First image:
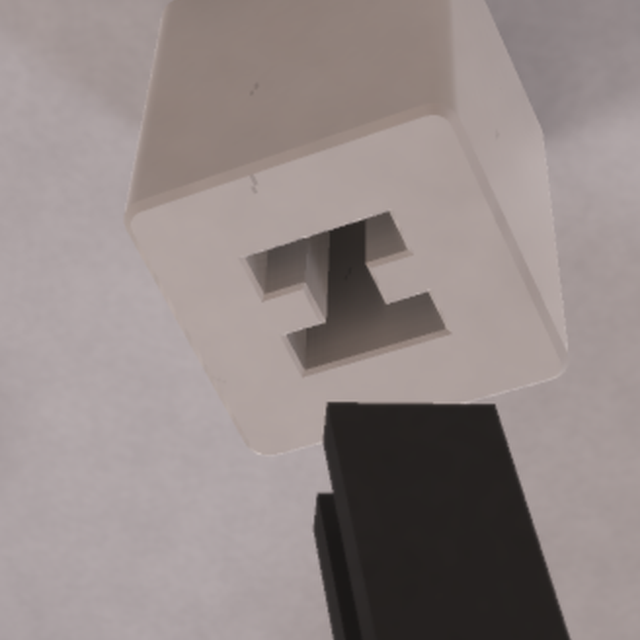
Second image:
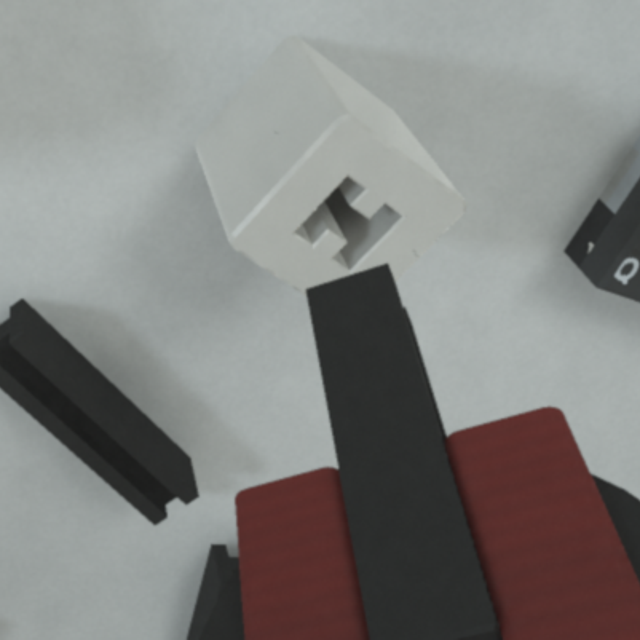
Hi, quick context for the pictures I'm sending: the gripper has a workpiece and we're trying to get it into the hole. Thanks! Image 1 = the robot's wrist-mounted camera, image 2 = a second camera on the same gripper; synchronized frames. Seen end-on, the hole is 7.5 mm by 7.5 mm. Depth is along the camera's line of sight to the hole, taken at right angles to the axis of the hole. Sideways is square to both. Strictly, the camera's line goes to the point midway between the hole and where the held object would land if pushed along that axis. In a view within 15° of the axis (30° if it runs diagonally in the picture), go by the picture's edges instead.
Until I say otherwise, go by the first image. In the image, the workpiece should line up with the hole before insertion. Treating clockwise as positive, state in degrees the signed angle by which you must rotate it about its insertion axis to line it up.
-28°

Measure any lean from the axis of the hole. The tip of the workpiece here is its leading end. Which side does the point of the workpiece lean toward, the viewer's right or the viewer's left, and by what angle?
The viewer's left, 9°

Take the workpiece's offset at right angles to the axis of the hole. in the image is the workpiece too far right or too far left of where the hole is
too far right
